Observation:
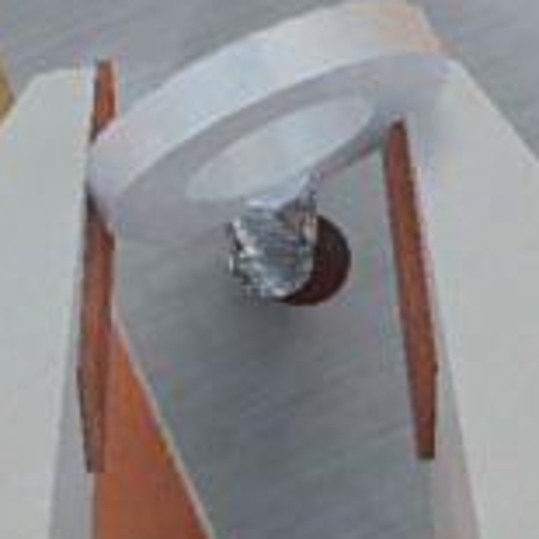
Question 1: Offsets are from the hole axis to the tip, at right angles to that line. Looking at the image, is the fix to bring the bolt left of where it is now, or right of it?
The fix is to bring it right.

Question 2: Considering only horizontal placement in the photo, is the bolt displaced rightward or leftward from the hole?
It's displaced leftward.
